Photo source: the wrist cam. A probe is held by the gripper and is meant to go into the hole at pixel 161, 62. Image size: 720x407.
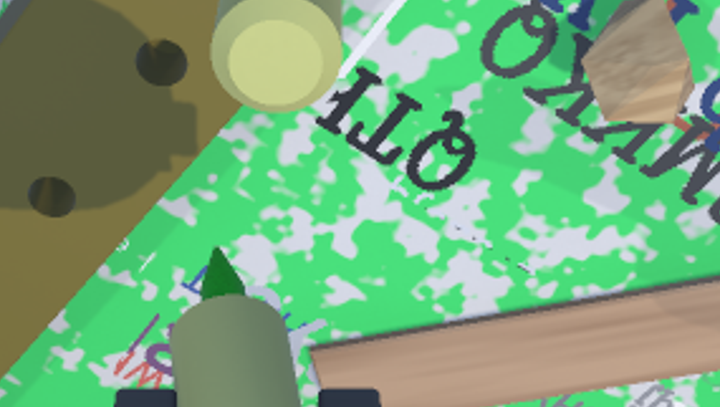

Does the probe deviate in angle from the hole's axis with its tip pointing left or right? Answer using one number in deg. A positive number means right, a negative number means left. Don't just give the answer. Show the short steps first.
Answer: Tip at [216, 248]
20 mm back along its center line: [231, 358]
If it were straight, that would be at [202, 349]
The difference has a component of 30.2 px right
At about 8.75 px/mm, that's 30.2 / 8.75 = 3.5 mm
Its back end leans asin(3.5 / 20) = 10° that way, so its tip points left
So: -10

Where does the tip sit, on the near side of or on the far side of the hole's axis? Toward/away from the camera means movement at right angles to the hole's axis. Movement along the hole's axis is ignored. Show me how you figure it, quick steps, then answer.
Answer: Tip at [216, 248], hole at [161, 62]
Gap along the axis ≈ 32.8 mm
Pushed straight in, it lands at [234, 118]
Its miss has a component of 40.3 px to the far side
Scale that way ≈ 6.17 px/mm
Offset = 40.3 / 6.17 = 6.5 mm
So: far side

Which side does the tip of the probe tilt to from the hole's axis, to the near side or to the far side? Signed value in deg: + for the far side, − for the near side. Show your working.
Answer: If it were straight, the probe would be seen about 36° from end-on
It's seen about 39° from end-on
Its back end leans 39 - 36 = 3° to the far side, so its tip points to the near side
So: -3

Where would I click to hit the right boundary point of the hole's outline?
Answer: [187, 68]

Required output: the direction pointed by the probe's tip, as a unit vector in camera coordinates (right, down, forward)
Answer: [-0.10, -0.66, 0.74]

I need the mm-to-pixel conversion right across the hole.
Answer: 7.1

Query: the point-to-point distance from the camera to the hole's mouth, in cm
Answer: 19.0 cm
